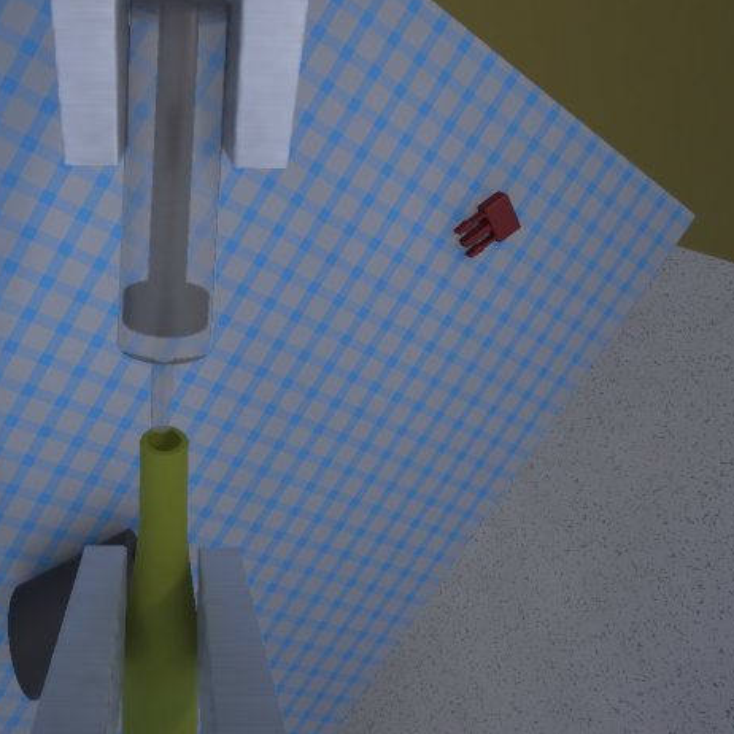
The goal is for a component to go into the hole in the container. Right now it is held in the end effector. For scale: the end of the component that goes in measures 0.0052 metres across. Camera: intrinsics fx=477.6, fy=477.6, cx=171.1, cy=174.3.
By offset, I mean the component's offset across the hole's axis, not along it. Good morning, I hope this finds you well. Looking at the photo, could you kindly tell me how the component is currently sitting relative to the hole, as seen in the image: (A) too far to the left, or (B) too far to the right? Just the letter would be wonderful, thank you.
A
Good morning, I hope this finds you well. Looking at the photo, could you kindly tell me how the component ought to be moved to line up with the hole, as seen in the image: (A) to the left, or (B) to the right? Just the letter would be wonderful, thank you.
B
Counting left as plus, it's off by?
1.0 mm
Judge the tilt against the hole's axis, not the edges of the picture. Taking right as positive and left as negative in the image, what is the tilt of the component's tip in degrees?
-2°
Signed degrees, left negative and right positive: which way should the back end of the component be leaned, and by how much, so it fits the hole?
-2°
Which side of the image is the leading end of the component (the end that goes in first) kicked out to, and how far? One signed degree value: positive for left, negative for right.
2°
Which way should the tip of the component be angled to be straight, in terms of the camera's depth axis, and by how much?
Away from the camera, 2°
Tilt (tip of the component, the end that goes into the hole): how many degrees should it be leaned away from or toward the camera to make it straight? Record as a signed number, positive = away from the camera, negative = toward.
2°
